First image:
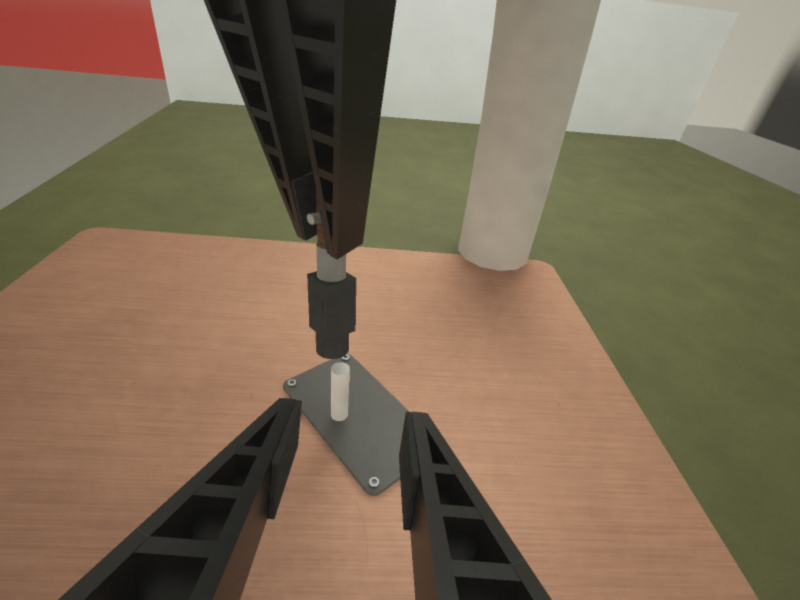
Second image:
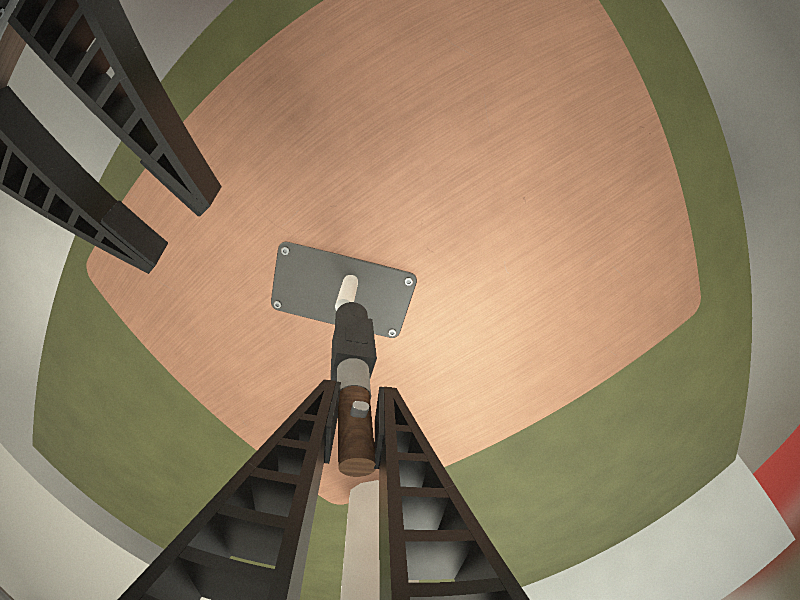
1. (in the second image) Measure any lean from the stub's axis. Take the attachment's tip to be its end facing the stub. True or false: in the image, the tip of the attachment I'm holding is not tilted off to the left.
False
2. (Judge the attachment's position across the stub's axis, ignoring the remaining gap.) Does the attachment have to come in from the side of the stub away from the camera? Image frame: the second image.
No
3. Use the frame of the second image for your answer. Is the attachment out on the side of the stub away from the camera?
No
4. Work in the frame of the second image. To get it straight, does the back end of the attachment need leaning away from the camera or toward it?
Toward the camera
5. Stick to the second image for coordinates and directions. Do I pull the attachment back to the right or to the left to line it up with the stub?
left
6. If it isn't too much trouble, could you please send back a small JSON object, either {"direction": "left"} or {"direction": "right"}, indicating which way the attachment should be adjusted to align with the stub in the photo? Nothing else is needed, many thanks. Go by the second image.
{"direction": "left"}
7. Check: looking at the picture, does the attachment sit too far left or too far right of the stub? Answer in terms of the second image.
Too far right
